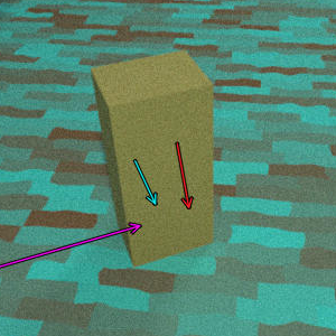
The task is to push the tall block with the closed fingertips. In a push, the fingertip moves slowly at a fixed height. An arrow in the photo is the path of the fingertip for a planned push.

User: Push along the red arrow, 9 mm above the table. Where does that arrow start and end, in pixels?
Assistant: From [177, 143] to [188, 207]

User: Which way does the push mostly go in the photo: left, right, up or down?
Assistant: down

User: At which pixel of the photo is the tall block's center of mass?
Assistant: [157, 164]

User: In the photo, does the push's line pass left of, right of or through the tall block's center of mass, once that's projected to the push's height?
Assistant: Right of it

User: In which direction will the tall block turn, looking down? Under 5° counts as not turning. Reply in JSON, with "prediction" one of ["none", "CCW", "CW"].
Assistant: {"prediction": "CW"}
